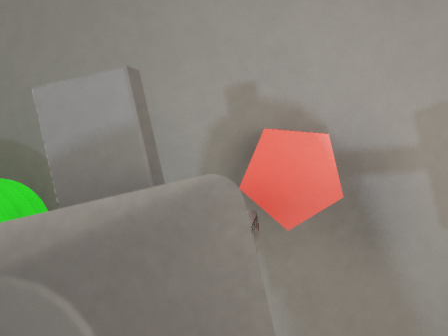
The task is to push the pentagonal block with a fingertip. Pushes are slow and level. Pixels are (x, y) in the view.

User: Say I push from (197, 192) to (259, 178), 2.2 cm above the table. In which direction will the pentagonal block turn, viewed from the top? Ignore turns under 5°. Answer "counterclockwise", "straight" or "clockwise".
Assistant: straight
